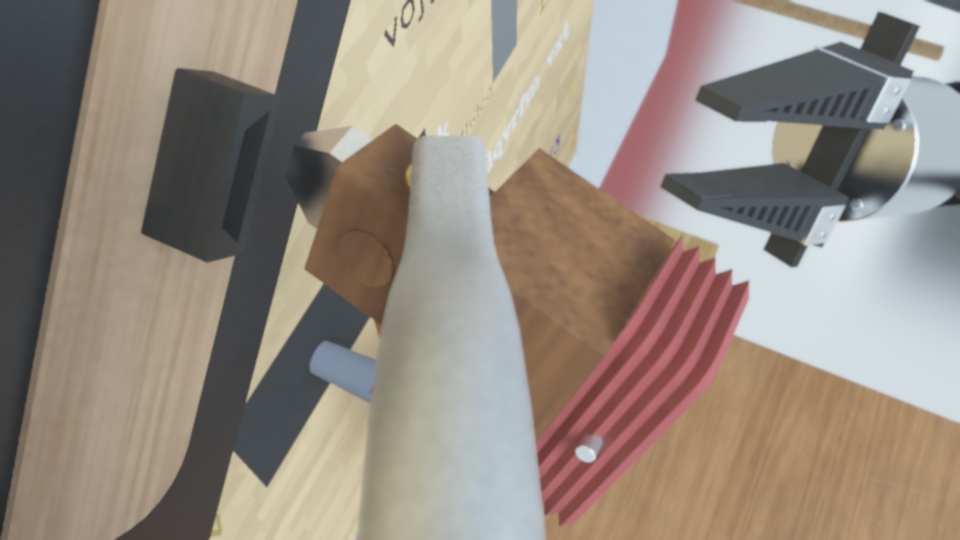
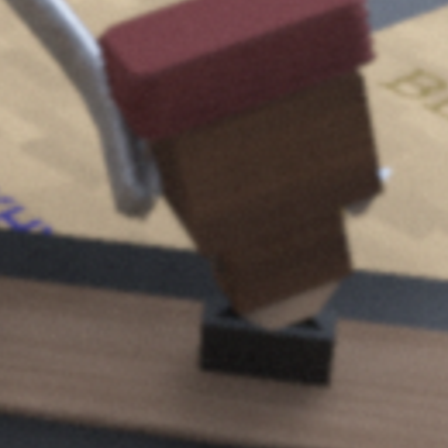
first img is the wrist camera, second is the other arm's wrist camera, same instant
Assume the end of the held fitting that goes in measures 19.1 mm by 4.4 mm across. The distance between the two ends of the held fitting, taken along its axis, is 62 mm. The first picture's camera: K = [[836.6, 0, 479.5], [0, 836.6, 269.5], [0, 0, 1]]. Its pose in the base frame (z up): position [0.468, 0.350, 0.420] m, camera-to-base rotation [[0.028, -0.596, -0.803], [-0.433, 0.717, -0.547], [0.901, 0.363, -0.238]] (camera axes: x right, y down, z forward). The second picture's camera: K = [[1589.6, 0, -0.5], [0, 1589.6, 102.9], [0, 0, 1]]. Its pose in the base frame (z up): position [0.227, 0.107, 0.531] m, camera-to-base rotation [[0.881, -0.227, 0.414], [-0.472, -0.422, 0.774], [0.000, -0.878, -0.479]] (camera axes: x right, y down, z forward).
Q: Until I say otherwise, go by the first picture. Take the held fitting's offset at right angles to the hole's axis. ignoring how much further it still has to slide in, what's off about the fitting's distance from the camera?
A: it's too far
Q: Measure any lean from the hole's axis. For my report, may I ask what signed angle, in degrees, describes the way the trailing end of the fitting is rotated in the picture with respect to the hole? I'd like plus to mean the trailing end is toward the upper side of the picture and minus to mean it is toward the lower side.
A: -13°
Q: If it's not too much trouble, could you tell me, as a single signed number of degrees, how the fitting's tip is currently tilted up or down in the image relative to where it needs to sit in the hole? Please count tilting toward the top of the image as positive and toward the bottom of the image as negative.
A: +13°
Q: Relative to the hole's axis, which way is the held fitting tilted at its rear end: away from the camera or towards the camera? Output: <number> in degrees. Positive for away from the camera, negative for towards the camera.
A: 7
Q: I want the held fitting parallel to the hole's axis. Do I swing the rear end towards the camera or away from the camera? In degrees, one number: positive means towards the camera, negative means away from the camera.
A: 7
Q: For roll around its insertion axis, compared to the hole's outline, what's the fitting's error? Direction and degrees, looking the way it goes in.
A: Counterclockwise 25°
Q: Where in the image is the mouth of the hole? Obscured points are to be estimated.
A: (243, 178)
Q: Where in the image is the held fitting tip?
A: (294, 158)
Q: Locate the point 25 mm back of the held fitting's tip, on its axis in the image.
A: (434, 258)
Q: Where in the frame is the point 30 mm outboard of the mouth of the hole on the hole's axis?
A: (434, 256)
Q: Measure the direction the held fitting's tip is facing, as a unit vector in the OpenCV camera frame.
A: [-0.81, -0.57, 0.12]
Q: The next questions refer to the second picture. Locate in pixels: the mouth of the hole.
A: (269, 316)
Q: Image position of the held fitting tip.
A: (292, 318)
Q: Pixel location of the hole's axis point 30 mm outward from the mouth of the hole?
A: (283, 175)
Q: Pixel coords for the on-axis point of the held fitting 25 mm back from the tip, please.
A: (267, 203)
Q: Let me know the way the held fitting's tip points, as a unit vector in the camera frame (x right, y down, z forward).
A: [0.26, 0.85, 0.46]
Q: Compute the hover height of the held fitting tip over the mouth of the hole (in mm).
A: 3.8
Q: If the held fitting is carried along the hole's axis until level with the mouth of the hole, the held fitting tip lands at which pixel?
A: (290, 336)
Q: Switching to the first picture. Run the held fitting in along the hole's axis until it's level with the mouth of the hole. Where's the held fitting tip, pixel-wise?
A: (271, 149)
